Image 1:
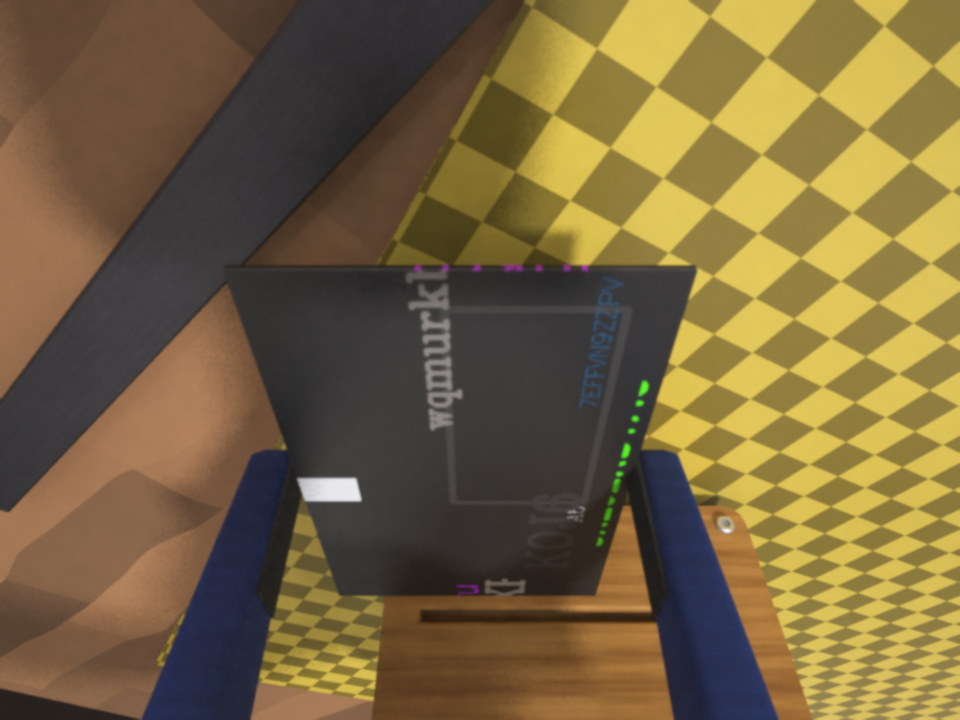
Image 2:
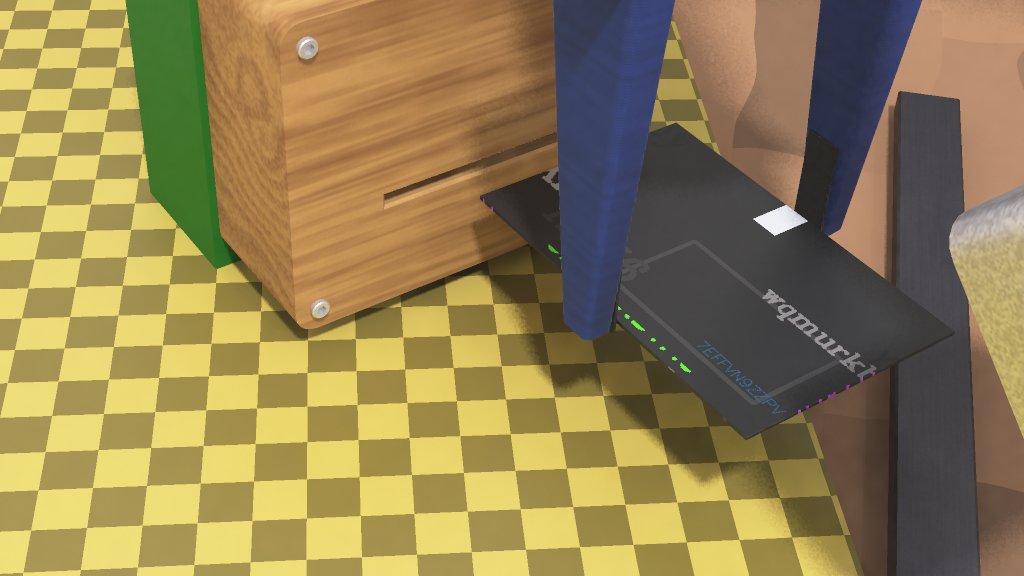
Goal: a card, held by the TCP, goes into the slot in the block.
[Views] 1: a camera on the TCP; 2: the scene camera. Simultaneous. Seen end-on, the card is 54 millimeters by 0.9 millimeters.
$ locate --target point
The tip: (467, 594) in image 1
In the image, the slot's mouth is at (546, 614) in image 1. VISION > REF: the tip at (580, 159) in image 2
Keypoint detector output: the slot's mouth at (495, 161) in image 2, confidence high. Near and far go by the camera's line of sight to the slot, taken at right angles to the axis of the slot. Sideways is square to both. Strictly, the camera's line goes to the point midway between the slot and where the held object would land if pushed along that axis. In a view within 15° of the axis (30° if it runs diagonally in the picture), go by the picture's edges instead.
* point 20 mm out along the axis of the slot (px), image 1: (555, 572)
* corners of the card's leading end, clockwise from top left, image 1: (346, 592), (588, 592), (588, 596), (346, 596)
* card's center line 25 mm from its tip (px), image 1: (466, 535)
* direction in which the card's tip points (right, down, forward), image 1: [0.00, 0.71, 0.71]
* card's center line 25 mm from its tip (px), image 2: (651, 217)
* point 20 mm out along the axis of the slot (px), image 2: (549, 207)
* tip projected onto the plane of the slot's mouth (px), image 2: (559, 141)
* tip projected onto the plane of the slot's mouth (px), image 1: (467, 609)
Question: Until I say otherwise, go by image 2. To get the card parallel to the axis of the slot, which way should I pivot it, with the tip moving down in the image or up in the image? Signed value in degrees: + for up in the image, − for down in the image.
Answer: 0
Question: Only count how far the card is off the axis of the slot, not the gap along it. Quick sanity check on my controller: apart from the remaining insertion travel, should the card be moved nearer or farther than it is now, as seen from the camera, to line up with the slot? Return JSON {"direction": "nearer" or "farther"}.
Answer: {"direction": "nearer"}
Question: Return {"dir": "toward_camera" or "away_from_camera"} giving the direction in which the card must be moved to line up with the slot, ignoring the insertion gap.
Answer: {"dir": "toward_camera"}
